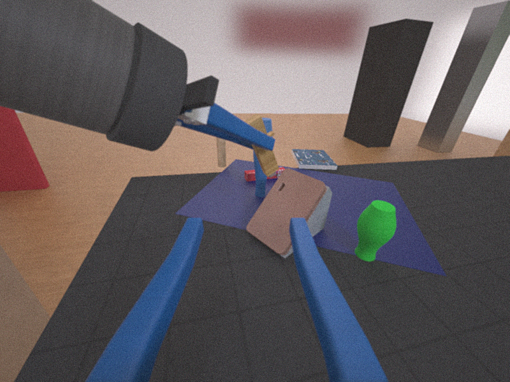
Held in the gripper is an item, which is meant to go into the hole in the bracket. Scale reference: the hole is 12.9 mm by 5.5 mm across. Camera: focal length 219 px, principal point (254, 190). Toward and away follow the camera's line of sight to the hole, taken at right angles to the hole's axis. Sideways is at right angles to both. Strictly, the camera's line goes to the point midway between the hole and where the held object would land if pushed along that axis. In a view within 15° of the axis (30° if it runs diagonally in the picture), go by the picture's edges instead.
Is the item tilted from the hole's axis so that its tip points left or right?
Left
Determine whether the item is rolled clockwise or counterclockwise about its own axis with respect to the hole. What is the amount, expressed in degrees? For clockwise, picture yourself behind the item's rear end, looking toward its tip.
Unclear from this view: probably between 40 degrees clockwise and 7 degrees clockwise. I'd look again from closer, or from another side.
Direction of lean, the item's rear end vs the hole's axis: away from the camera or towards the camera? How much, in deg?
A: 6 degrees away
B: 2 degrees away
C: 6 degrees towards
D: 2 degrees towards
A
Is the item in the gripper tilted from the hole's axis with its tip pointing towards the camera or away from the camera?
Towards
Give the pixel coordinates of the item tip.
(272, 175)
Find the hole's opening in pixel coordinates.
(281, 187)
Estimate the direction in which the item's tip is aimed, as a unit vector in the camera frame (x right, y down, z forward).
[0.32, 0.63, 0.71]
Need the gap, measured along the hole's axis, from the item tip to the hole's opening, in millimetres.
28.7 mm
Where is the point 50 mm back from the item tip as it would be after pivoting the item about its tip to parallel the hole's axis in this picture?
(253, 152)
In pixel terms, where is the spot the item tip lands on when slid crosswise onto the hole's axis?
(272, 177)
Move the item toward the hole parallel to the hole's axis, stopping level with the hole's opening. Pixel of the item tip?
(281, 185)
